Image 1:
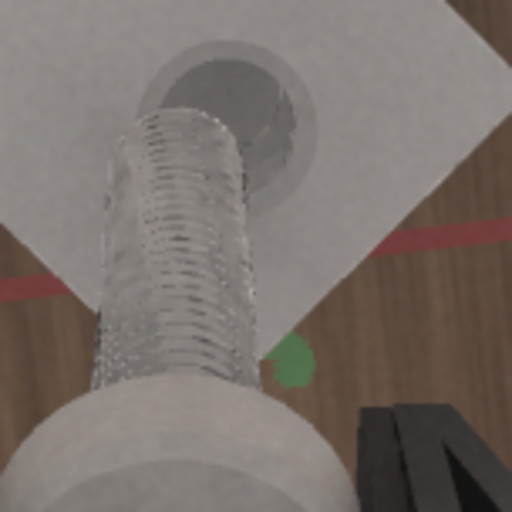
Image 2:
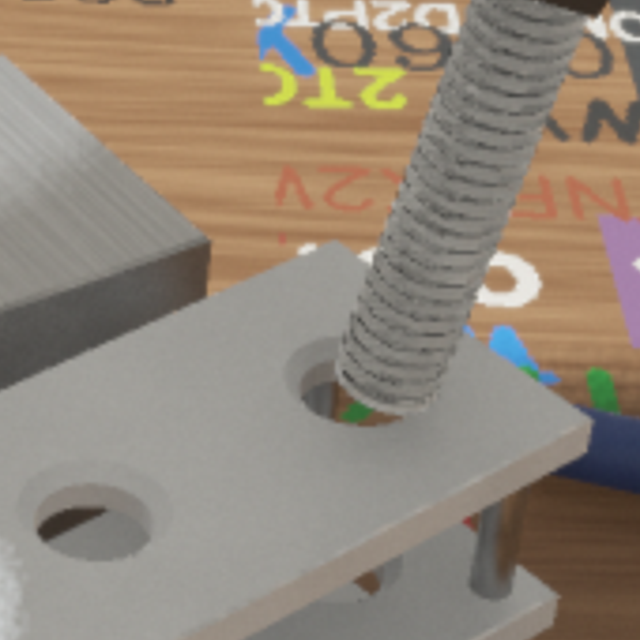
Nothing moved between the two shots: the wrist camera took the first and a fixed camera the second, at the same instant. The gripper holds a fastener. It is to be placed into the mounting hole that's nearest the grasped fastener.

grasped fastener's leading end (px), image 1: [177, 170]
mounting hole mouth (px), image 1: [226, 131]
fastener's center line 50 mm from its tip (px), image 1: [176, 425]
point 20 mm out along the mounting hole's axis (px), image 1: [232, 169]
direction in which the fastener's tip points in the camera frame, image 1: [0.00, -0.41, 0.91]
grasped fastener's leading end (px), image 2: [384, 381]
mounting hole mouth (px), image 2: [357, 379]
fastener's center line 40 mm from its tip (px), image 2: [500, 81]
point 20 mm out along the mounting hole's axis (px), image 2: [377, 231]
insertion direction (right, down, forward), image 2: [-0.07, 0.83, 0.56]
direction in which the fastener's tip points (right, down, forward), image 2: [-0.25, 0.79, 0.56]
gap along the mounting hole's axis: 3.6 mm
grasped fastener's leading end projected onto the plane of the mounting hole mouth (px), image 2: [381, 406]
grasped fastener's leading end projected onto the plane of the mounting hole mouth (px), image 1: [177, 163]

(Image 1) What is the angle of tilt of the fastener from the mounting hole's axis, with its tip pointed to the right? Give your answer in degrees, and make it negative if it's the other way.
0

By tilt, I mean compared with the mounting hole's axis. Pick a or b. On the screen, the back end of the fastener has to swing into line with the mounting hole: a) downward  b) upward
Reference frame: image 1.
b

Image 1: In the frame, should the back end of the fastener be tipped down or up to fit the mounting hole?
up

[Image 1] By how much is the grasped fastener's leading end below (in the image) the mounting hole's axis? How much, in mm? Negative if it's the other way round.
+2.8

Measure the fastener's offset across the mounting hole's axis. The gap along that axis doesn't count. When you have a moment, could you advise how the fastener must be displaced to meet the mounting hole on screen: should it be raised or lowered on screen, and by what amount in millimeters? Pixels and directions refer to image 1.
Raised, 2.8 mm
